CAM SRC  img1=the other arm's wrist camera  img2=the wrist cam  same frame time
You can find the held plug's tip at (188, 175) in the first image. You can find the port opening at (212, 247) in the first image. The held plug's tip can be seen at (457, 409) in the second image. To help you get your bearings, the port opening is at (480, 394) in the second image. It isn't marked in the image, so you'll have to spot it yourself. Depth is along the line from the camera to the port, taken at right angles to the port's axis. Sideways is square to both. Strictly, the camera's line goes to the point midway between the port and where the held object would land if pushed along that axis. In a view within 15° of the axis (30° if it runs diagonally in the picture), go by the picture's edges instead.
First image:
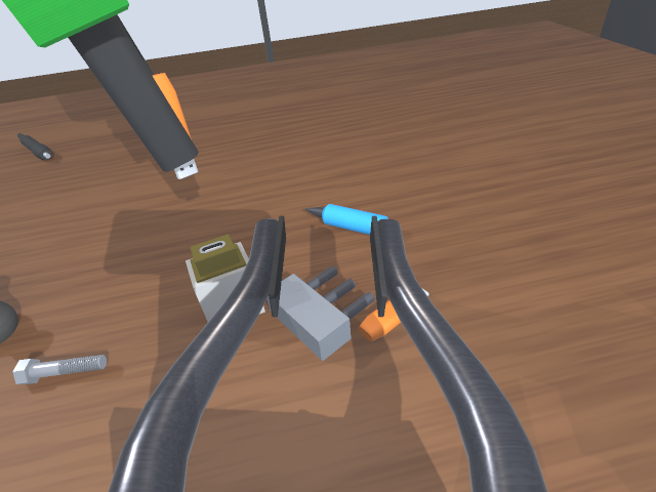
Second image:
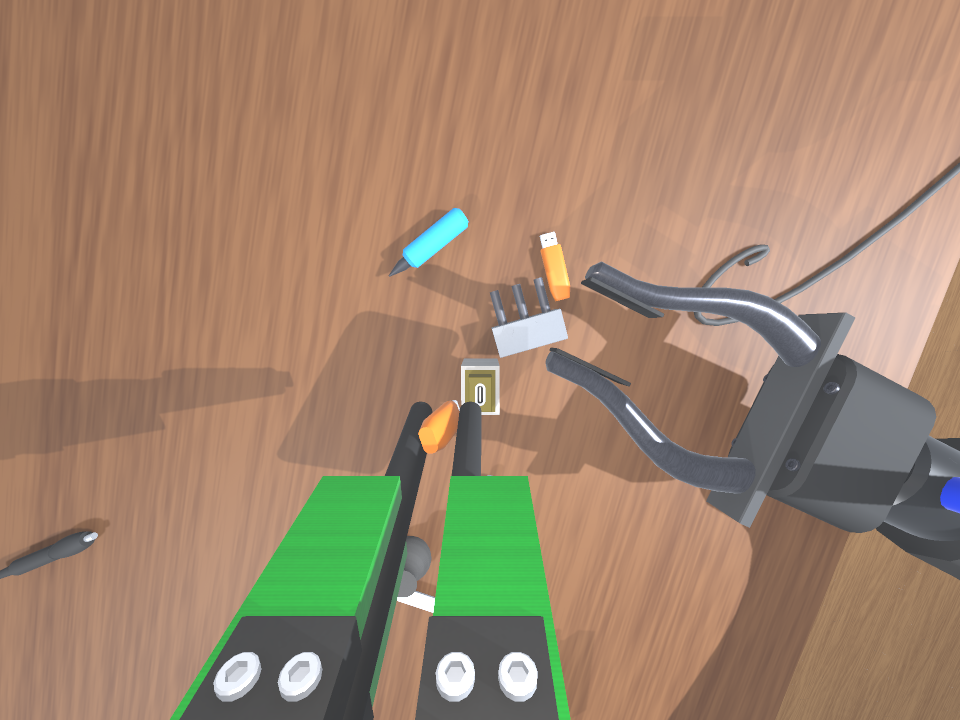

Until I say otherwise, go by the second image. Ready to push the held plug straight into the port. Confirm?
No. Tilt the held plug's back end 10° to the right, pivoting on its leading end. Turn it 19° clockwise, as seen from its back end. Shift the held plug 0.9 cm to the right and 0.1 cm toward the bottom of the picture. Then slide it straight in.

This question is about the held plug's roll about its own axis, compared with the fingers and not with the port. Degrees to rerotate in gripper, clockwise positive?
+19°
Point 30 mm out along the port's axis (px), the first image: (190, 183)
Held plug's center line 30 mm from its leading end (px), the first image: (158, 92)
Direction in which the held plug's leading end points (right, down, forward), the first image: [0.16, 0.85, 0.51]
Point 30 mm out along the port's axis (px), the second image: (479, 411)
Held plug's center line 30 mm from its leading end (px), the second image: (433, 434)
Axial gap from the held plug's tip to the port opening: 2.9 cm
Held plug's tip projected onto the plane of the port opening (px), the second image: (461, 393)
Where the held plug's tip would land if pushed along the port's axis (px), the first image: (209, 235)
